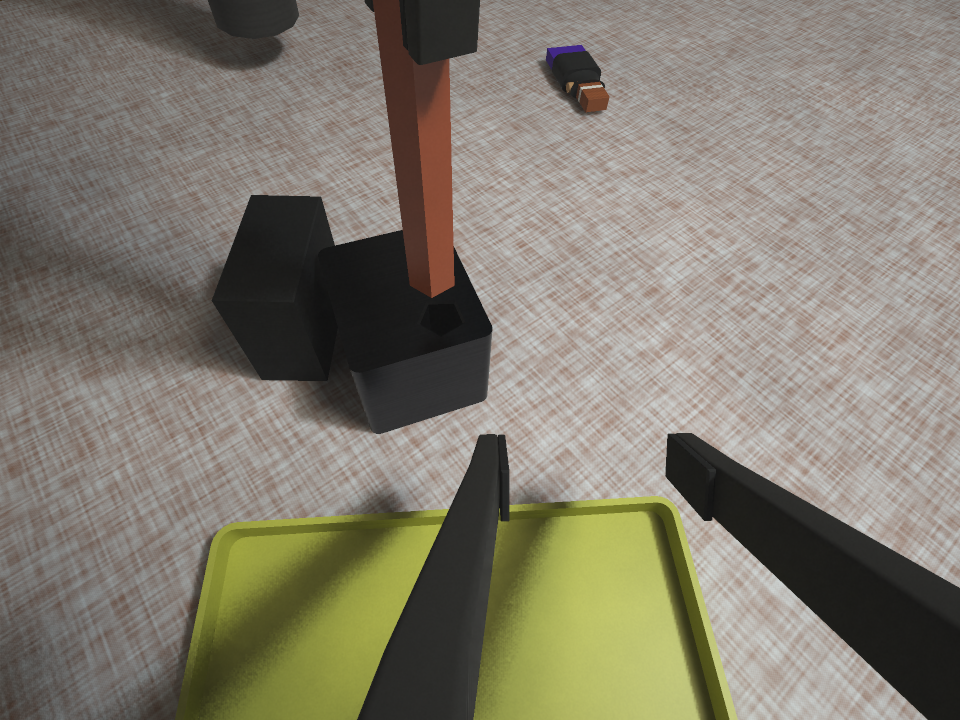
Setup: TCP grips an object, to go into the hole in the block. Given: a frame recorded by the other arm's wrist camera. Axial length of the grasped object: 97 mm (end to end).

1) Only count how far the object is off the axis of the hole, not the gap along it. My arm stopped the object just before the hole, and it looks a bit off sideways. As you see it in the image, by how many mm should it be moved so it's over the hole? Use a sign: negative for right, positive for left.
-2.2 mm
